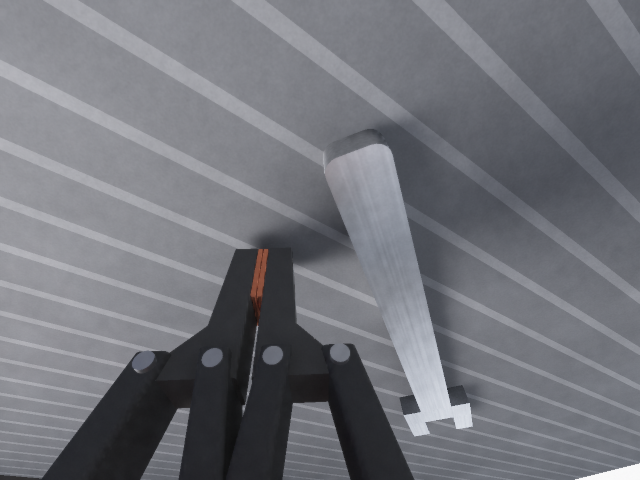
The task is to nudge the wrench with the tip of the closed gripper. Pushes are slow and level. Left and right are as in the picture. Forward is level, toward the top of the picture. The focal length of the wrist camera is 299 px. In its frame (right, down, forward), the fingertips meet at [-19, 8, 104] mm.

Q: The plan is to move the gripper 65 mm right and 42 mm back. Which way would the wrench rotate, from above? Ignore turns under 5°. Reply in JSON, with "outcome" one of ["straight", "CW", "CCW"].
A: {"outcome": "CW"}

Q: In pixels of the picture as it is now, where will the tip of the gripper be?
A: [424, 327]
